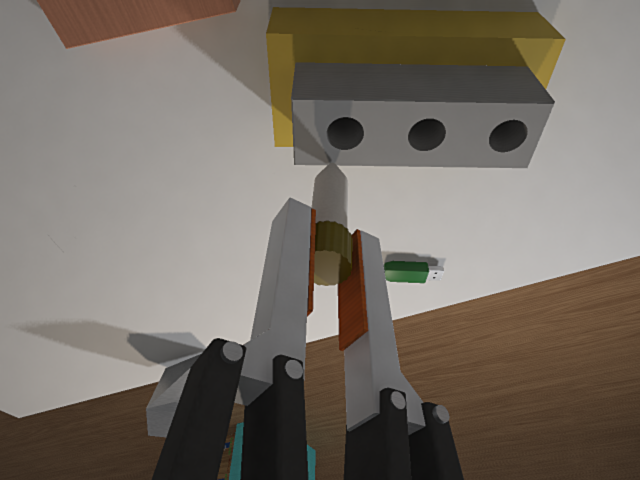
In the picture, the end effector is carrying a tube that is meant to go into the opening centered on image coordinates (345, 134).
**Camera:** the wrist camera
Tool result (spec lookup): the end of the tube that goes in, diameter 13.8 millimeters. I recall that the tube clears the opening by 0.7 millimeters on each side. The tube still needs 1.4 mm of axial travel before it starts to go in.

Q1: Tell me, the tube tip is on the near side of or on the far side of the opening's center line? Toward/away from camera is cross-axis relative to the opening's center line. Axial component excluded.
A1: Far side
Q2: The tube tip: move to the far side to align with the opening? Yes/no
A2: No
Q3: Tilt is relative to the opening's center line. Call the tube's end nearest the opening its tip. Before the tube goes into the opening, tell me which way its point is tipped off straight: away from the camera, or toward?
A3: Away
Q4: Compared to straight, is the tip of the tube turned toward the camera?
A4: No
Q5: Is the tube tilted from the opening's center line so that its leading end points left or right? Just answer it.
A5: Right
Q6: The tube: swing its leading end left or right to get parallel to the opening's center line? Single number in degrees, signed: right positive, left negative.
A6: -2.6
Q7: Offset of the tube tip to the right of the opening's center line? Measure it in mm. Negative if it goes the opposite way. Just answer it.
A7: -6
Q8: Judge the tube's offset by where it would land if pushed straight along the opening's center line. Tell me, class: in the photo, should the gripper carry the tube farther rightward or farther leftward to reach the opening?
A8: It should carry it farther rightward.
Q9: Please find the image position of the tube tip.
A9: [332, 166]
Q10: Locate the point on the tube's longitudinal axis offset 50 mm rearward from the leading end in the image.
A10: [327, 248]
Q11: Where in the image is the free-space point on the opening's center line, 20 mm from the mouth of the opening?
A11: [346, 162]
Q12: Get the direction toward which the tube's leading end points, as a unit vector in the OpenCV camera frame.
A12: [0.05, -0.68, 0.73]
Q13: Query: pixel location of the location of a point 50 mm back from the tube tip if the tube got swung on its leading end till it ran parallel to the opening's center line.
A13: [333, 251]
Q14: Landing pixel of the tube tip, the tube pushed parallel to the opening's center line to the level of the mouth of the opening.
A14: [332, 164]
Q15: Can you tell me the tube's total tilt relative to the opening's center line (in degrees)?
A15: 3.1°
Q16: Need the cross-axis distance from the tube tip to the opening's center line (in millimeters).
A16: 16 mm
